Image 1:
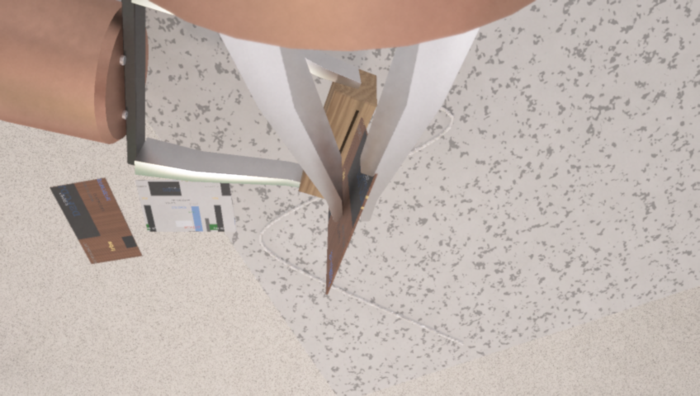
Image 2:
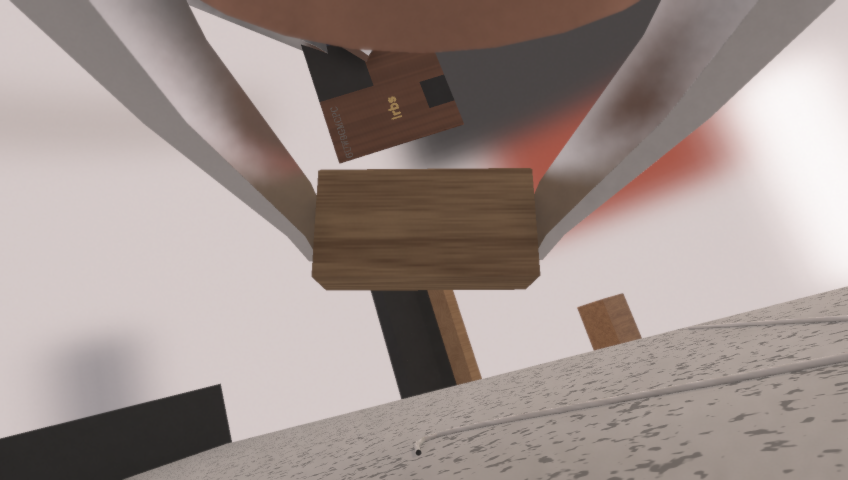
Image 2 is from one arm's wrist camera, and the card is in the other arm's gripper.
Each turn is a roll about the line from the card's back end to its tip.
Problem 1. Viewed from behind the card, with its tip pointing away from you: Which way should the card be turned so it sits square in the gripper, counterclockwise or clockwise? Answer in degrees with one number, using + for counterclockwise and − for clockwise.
21.1
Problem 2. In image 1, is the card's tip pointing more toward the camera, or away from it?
away
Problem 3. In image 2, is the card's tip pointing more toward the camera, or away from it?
toward
